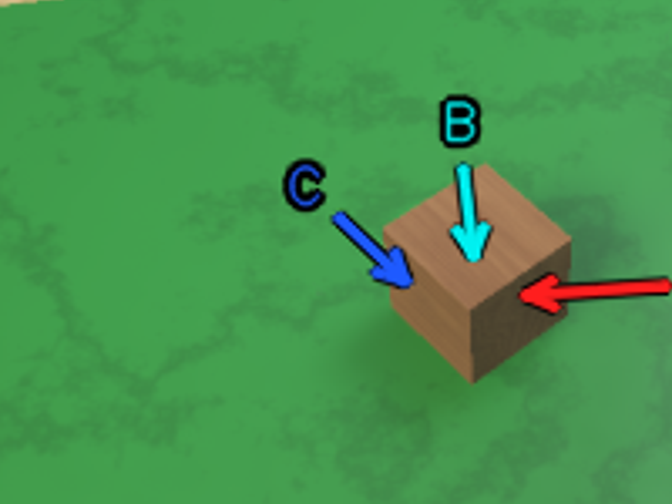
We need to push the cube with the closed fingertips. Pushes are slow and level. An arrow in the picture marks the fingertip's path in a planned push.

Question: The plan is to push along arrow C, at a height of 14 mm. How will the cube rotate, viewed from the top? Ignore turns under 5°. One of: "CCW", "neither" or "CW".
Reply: CCW
